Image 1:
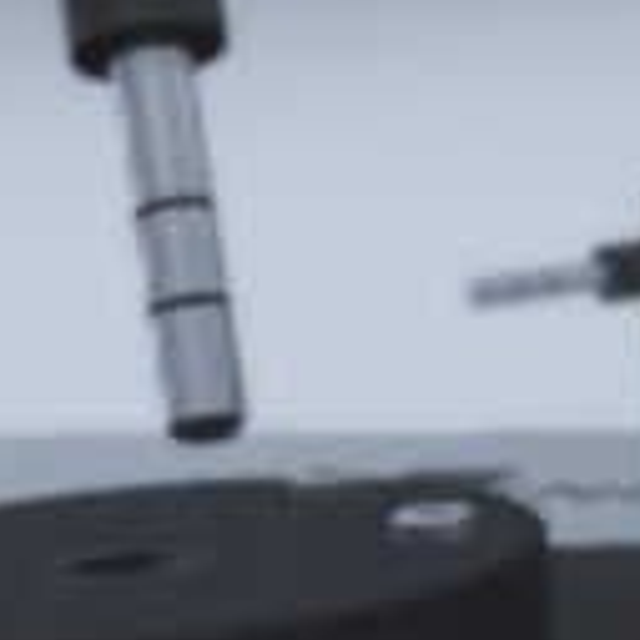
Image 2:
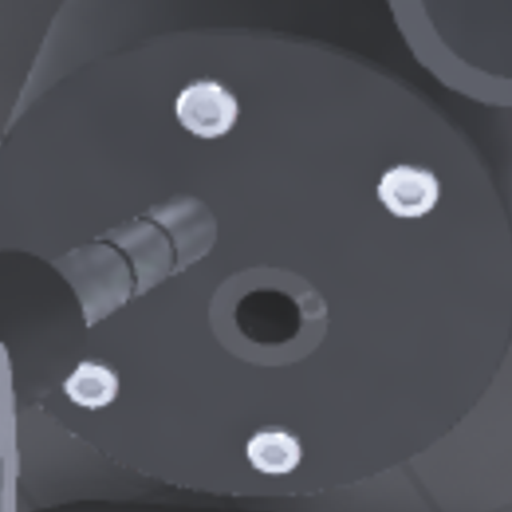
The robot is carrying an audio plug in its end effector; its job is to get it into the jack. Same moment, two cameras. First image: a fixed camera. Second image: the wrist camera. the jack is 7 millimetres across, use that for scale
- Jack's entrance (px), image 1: [120, 564]
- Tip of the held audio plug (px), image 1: [208, 437]
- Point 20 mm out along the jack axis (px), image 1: [91, 271]
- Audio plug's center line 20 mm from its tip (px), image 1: [168, 178]
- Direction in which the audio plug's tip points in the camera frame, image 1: [0.16, 0.96, -0.23]
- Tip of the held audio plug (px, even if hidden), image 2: [191, 224]
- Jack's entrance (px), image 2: [268, 317]
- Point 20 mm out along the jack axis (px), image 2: [250, 433]
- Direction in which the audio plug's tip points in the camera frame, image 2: [0.41, -0.35, 0.85]
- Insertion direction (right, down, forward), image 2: [0.07, -0.59, 0.81]
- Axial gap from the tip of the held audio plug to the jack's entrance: 6 mm
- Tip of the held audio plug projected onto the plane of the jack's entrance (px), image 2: [199, 193]
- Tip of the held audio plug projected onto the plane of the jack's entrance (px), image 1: [216, 517]
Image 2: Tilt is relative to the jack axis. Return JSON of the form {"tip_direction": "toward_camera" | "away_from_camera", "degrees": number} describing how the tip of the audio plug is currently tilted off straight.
{"tip_direction": "away_from_camera", "degrees": 9}
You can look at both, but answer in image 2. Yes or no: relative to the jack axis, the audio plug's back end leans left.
Yes
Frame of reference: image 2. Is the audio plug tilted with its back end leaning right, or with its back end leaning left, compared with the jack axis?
Left
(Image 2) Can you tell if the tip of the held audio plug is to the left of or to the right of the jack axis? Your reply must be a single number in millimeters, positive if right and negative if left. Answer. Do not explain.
-9
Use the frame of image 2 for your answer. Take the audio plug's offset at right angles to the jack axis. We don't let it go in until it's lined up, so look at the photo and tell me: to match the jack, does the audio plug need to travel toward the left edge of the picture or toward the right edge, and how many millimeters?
Toward the right edge, 9 mm
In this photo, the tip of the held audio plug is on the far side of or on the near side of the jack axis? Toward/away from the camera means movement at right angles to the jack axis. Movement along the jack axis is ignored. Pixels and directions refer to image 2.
Near side
